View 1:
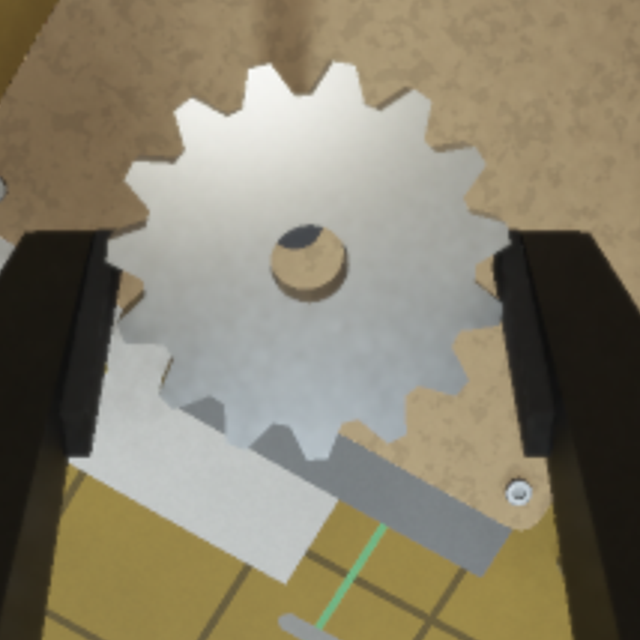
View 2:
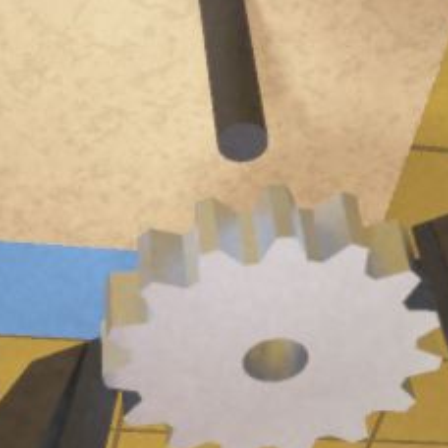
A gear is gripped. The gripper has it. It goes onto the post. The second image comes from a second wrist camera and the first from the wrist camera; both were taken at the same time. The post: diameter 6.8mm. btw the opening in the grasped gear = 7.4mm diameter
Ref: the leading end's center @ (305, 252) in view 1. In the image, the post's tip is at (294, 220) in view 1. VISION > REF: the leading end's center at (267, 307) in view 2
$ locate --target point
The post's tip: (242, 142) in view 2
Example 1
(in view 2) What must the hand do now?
It's lined up and straight, so push it straight on.
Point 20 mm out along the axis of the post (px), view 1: (302, 243)
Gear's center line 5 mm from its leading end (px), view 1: (308, 259)
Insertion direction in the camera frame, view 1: [-0.05, -0.09, 1.00]
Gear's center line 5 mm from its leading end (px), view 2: (272, 340)
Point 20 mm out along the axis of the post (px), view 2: (259, 252)
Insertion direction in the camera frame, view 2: [-0.11, -0.69, 0.72]
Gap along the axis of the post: 28.5 mm
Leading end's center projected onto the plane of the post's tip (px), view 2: (243, 144)
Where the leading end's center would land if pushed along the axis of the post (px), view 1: (295, 218)
